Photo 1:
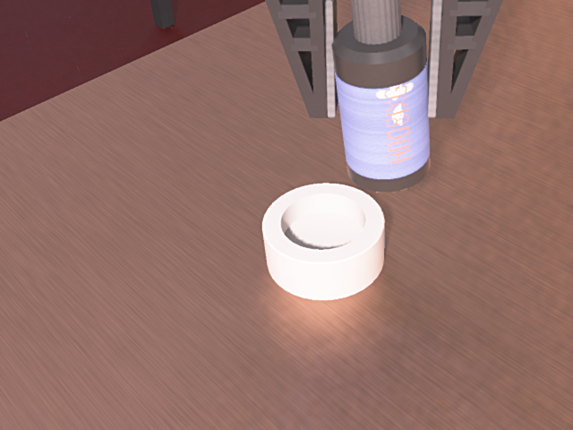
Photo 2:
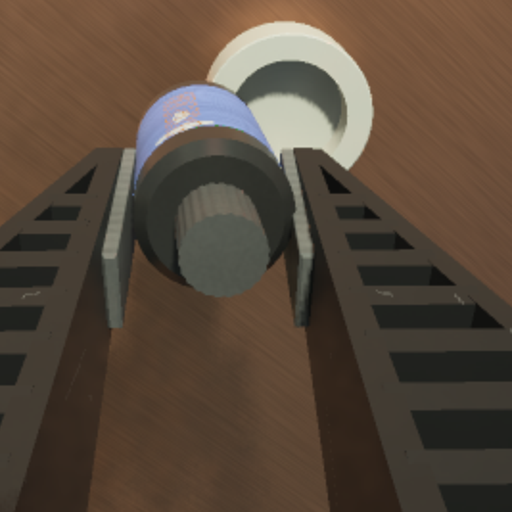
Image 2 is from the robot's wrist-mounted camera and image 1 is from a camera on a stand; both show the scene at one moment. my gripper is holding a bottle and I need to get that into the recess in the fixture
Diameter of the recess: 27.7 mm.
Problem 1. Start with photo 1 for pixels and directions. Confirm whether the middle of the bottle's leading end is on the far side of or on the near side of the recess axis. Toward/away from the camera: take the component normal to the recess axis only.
Near side

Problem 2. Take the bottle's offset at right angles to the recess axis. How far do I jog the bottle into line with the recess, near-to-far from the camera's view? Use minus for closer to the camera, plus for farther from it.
+4.0 mm

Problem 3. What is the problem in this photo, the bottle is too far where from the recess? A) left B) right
B

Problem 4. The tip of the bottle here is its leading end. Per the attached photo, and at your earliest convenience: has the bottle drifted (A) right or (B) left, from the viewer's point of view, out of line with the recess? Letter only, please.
A

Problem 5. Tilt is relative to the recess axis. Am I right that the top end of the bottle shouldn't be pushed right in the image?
No

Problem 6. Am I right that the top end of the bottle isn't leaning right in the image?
Yes

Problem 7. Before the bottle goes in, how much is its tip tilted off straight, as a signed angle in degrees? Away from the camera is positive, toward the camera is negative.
+2°
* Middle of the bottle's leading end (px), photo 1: [388, 170]
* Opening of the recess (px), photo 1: [322, 220]
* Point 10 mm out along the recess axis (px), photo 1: [321, 196]
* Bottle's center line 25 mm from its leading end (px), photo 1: [383, 100]
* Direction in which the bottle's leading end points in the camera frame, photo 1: [0.16, 0.73, 0.66]
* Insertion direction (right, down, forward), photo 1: [0.08, 0.76, 0.65]
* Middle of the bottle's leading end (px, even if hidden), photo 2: [197, 137]
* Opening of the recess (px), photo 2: [288, 118]
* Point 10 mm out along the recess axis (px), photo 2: [293, 131]
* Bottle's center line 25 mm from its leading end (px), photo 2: [206, 176]
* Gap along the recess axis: 22.6 mm
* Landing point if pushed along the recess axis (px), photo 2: [198, 108]
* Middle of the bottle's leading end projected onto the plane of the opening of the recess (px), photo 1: [388, 227]
